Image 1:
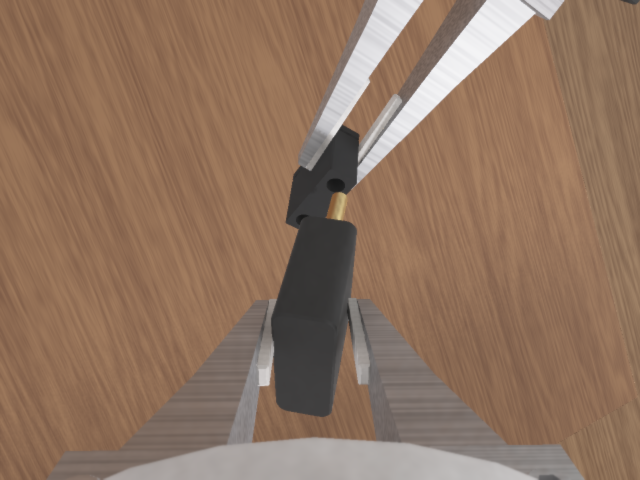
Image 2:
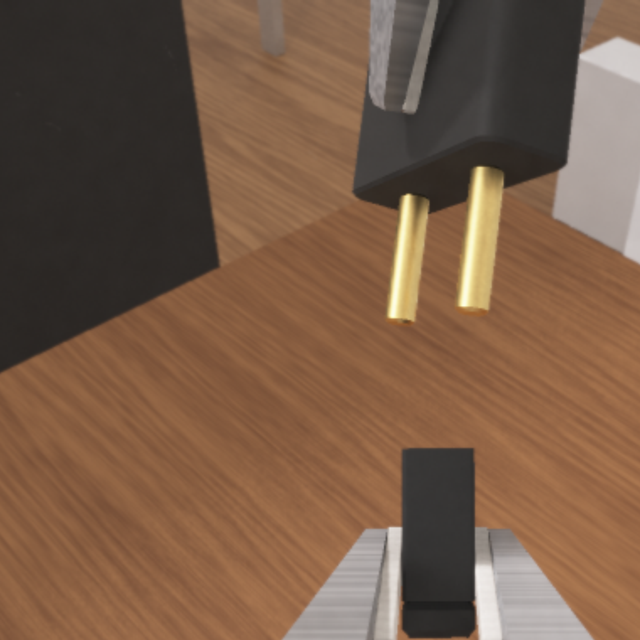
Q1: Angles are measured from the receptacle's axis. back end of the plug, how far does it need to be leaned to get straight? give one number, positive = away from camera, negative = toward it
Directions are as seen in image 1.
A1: +4°

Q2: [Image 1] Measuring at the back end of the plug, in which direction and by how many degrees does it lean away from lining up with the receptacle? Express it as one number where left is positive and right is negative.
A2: +6°

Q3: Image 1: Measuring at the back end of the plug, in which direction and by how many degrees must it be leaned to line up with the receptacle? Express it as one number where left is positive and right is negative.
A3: -6°

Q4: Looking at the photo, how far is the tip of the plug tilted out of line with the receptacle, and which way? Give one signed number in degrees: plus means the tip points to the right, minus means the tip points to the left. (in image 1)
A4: 6°

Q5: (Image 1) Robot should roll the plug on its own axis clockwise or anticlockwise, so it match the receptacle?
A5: clockwise

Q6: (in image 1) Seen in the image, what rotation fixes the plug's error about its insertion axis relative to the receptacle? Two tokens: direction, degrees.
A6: clockwise 31

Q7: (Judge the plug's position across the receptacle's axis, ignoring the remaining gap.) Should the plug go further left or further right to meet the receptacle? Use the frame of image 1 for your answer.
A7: left

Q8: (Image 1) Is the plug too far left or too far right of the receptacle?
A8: right

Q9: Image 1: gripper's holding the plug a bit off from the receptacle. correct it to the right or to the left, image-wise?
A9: to the left

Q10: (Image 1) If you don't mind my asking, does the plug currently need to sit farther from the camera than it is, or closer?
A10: farther
